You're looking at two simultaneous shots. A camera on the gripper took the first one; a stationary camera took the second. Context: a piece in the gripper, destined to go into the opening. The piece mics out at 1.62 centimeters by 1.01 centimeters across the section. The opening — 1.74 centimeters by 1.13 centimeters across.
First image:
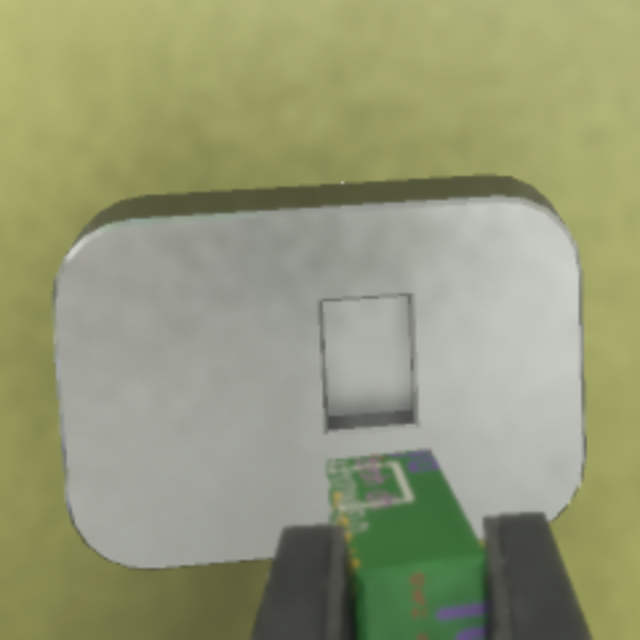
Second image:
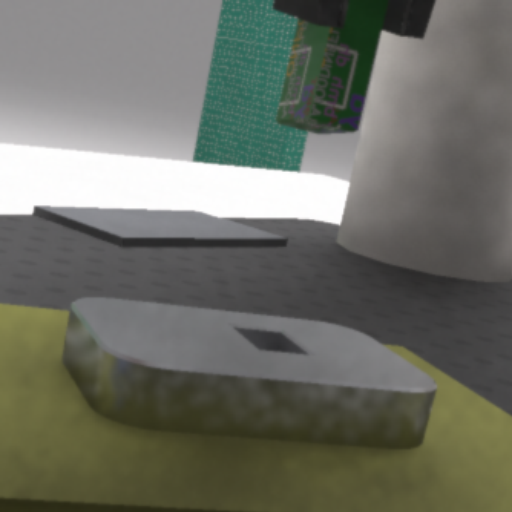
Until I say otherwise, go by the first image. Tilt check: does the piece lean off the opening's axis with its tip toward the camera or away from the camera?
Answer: Away
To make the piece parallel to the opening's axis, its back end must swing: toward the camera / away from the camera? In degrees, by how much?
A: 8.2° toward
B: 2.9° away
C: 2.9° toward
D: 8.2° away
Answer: D
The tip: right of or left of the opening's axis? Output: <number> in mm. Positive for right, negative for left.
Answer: -0.4
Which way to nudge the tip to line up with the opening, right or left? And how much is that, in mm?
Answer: 0.4 mm right
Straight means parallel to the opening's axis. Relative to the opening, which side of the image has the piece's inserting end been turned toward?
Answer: Left
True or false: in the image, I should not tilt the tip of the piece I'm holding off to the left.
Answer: True
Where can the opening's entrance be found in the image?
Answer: (369, 365)
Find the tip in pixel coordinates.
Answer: (382, 536)
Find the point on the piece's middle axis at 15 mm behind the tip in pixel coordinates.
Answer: (404, 601)
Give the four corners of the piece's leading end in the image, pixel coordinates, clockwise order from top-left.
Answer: (332, 464), (423, 453), (431, 608), (340, 621)
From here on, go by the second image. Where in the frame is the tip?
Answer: (315, 128)
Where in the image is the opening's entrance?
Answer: (271, 339)
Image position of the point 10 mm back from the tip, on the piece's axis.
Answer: (327, 76)
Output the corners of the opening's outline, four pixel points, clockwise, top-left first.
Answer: (231, 324), (281, 329), (313, 354), (260, 349)
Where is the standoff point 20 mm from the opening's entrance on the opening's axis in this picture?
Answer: (292, 242)
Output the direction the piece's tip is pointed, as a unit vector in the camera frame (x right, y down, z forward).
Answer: [-0.21, 0.97, 0.12]
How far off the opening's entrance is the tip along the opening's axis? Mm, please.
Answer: 42.5 mm
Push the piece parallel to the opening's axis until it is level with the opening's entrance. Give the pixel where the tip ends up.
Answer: (269, 339)
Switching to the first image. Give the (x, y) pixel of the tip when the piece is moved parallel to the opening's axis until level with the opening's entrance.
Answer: (366, 365)
